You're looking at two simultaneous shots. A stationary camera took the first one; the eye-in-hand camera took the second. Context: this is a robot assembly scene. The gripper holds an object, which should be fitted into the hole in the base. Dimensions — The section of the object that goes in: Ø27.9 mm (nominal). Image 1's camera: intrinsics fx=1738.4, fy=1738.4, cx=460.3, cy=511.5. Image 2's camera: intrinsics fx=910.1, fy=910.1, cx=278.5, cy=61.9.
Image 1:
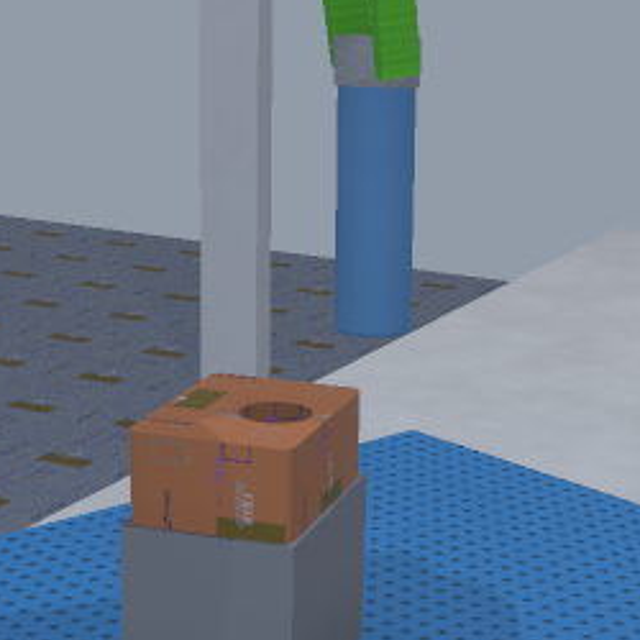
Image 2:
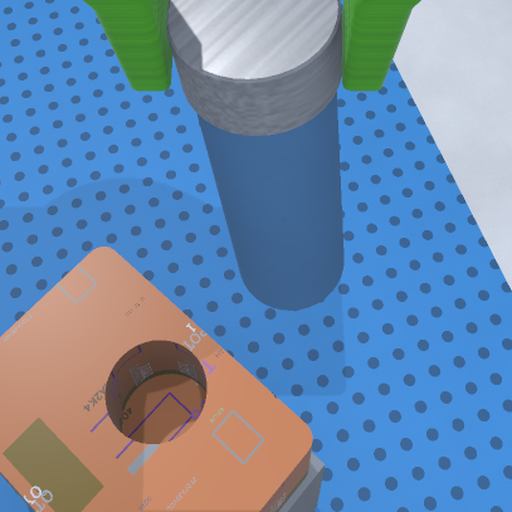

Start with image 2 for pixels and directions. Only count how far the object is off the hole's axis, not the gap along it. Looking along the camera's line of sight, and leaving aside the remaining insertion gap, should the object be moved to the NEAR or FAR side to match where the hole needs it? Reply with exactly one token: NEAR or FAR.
NEAR
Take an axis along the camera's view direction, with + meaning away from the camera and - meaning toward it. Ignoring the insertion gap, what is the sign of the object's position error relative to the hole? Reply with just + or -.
+
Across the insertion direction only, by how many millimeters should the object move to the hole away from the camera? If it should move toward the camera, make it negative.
-14.8 mm
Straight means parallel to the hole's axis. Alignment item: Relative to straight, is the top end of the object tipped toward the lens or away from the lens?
The top end is tipped 2° away from the lens.
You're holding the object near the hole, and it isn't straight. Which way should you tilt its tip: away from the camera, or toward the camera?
away
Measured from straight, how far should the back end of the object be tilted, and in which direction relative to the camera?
2°, toward the camera
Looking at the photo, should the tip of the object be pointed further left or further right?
It should be pointed further left.
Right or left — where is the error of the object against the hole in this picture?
Right
